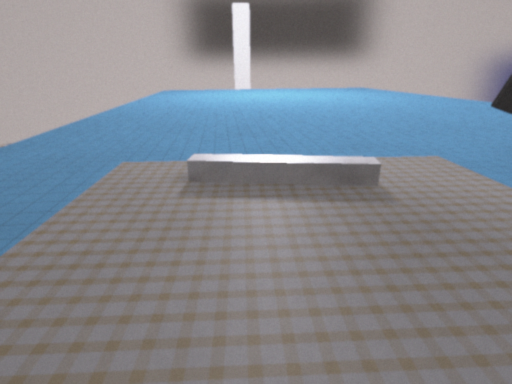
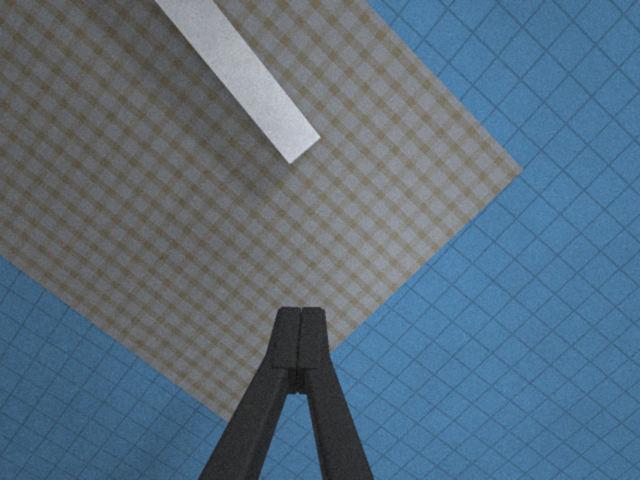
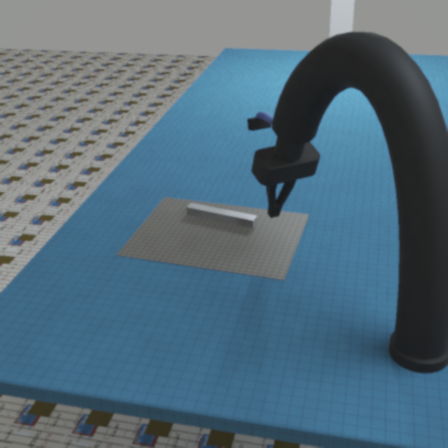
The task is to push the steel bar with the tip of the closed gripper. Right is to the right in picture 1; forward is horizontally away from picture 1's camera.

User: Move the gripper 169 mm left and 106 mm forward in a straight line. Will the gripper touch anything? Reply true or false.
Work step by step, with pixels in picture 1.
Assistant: Path of the gripper's tip: [508, 110] to [237, 98]
Height above the table: 63 mm to 63 mm
Nothing is in the way.
Answer: false
